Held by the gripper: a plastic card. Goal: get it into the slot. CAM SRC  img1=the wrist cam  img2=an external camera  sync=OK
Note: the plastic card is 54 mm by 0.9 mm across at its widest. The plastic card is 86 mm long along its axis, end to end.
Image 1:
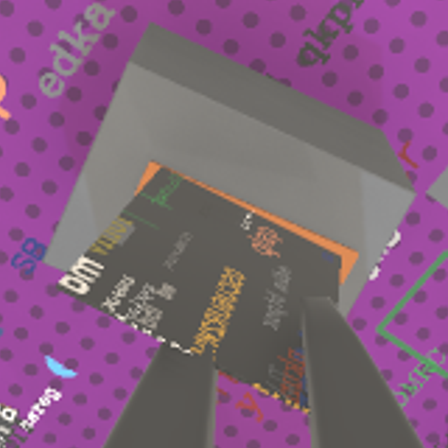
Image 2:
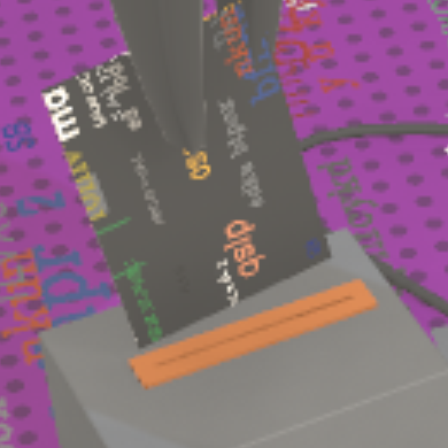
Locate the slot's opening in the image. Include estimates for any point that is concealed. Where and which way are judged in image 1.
[248, 225]
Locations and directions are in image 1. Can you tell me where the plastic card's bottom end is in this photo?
[251, 212]
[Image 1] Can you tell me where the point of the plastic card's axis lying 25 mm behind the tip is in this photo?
[238, 243]
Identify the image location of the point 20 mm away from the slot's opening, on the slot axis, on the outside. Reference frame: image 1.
[249, 254]
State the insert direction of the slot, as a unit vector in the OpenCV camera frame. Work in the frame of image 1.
[-0.02, -0.36, 0.93]
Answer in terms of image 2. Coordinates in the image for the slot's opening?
[254, 331]
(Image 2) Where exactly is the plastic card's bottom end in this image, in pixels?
[236, 302]
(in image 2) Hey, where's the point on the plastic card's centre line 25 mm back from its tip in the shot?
[212, 232]
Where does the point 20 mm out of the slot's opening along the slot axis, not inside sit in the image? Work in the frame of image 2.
[247, 271]
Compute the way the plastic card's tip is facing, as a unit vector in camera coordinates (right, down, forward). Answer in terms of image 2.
[0.13, 0.66, 0.74]
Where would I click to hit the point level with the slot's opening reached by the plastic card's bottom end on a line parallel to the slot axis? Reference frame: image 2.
[238, 320]
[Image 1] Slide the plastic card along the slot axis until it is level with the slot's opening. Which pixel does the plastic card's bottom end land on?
[251, 204]
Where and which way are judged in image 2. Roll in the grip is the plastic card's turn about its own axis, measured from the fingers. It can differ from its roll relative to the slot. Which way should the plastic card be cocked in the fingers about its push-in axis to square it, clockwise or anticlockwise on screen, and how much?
anticlockwise, 26.5°
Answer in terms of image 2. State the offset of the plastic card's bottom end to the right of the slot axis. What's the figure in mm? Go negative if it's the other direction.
-3.7
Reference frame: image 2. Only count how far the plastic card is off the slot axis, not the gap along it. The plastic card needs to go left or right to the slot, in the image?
Right
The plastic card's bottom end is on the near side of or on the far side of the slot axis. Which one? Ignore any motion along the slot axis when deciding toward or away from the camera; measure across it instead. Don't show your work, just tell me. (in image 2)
Far side
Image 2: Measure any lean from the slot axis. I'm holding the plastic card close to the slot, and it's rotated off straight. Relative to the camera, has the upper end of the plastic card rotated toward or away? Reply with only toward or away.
toward
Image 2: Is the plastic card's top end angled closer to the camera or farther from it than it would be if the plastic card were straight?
It's angled closer to the camera.
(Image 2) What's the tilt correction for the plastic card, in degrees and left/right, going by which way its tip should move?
8.2° left
